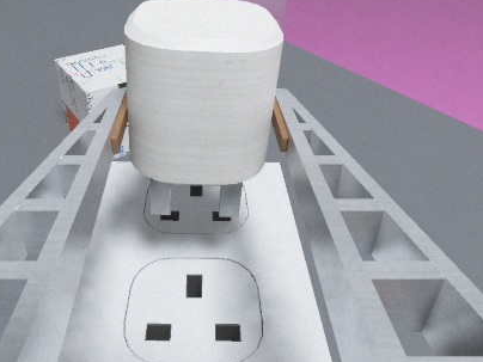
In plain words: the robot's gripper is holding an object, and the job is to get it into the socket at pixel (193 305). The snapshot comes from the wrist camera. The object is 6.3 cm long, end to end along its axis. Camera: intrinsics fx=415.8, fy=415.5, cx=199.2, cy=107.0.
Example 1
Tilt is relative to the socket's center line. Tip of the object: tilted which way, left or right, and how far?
3° to the left
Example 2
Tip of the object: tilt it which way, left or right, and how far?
3° to the right
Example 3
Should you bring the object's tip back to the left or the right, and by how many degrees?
The right, 3°
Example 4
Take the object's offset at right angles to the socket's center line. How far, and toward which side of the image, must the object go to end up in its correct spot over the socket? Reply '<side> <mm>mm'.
left 0.7mm
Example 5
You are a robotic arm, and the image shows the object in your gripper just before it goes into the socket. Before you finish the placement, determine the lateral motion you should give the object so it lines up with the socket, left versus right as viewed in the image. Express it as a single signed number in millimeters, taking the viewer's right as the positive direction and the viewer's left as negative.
-0.7 mm
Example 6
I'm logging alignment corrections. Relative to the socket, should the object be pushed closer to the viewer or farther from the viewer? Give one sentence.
It should be pushed closer to the viewer.
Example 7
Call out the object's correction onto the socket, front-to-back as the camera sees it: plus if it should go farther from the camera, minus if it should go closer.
-21.6 mm
